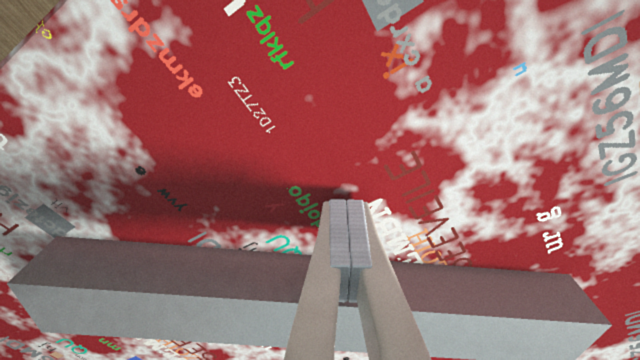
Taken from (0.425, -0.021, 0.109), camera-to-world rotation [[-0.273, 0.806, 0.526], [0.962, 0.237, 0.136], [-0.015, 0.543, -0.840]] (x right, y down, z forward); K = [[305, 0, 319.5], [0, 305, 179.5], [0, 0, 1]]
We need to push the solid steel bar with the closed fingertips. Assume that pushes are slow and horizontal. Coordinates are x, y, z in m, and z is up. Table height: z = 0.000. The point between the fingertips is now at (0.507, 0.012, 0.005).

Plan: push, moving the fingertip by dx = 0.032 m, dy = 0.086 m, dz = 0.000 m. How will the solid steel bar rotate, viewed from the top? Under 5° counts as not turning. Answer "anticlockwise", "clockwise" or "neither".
clockwise
